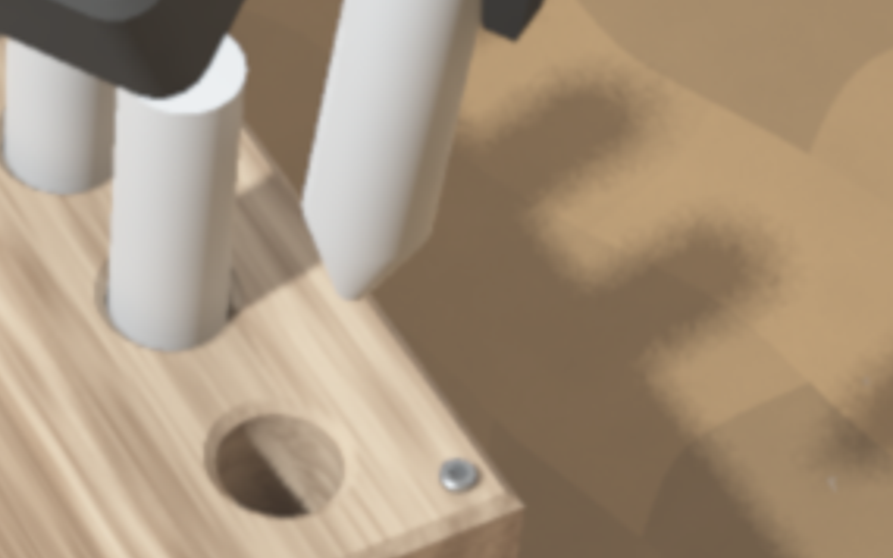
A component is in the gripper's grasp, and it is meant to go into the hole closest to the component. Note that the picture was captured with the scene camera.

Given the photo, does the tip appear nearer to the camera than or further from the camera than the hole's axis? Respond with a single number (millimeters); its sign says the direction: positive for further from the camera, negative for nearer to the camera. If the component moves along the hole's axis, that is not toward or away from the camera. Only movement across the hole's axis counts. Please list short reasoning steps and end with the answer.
Tip at [350, 289], hole at [280, 457]
Gap along the axis ≈ 29.6 mm
Pushed straight in, it lands at [334, 455]
Its miss has a component of 8.6 px further from the camera
Scale that way ≈ 6.97 px/mm
Offset = 8.6 / 6.97 = 1.2 mm
Final answer: 1.2

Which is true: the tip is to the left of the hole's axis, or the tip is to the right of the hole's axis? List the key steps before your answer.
Tip at [350, 289], hole at [280, 457]
Gap along the axis ≈ 29.6 mm
Pushed straight in, it lands at [334, 455]
Its miss has a component of 53.2 px to the right
Scale that way ≈ 8.89 px/mm
Offset = 53.2 / 8.89 = 6.0 mm
Final answer: right

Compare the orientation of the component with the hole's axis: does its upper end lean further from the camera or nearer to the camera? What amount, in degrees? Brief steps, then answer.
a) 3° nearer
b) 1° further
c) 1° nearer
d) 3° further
If it were straight, the component would be seen about 40° from end-on
It's seen about 43° from end-on
Its upper end leans 43 - 40 = 3° further from the camera, so its tip points nearer to the camera
Final answer: d

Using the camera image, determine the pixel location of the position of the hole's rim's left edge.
[215, 450]

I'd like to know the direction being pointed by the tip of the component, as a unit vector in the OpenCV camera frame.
[-0.03, 0.74, 0.67]

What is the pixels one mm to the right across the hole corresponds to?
8.9
